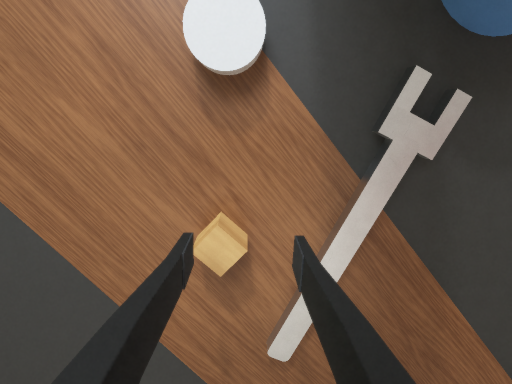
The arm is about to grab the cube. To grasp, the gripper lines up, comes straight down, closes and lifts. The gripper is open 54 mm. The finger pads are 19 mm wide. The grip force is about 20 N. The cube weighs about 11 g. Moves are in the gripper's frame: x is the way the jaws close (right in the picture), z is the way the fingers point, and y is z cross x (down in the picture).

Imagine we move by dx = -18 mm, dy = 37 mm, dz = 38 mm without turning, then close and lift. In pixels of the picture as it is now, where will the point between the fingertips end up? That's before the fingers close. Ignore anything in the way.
(217, 272)

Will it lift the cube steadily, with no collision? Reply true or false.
false

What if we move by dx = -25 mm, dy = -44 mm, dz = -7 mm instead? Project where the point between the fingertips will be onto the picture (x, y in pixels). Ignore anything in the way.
(193, 170)

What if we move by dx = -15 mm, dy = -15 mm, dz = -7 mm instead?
(213, 227)

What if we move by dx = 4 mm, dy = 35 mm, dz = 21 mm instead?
(248, 285)

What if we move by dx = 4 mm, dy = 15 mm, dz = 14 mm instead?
(249, 262)
